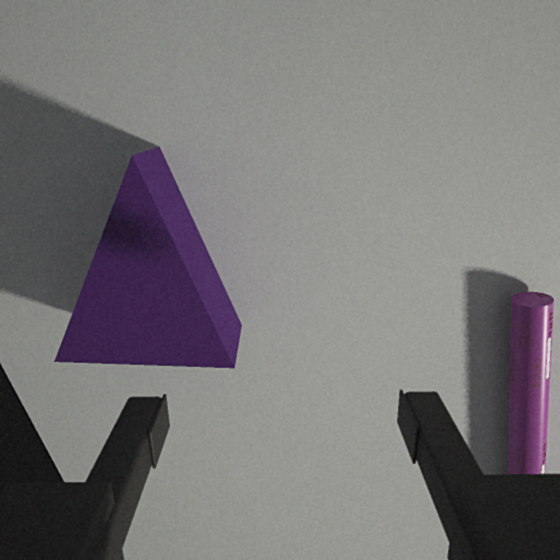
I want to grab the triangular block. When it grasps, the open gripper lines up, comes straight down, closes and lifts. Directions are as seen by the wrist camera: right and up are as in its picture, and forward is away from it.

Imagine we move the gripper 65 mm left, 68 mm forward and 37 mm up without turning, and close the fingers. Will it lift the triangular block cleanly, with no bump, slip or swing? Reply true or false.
false
